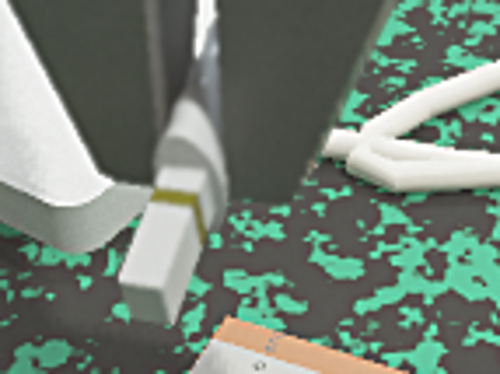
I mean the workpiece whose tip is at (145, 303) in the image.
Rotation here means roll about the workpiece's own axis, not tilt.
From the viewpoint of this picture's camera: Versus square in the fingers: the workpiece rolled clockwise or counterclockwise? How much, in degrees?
0 degrees
